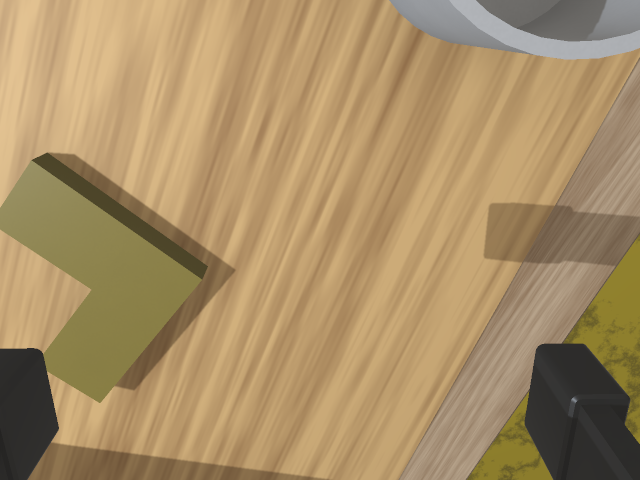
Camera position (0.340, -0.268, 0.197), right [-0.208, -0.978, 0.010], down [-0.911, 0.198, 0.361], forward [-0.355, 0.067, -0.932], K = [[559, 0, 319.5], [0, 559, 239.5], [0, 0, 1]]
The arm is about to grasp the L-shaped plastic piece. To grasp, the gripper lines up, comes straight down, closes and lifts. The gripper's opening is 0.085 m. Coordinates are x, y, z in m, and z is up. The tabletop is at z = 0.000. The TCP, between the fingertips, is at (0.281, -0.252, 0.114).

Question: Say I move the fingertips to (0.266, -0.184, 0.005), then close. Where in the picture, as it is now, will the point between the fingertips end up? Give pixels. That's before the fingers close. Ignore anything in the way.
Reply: (136, 278)

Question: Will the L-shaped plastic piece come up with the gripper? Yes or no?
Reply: Yes

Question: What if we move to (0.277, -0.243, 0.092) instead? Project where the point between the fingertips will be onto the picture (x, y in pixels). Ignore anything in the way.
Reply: (259, 353)

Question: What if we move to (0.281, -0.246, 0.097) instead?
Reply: (268, 343)

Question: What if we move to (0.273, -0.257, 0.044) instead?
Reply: (322, 264)

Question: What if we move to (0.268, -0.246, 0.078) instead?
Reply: (286, 350)

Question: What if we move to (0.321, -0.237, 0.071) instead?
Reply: (196, 139)
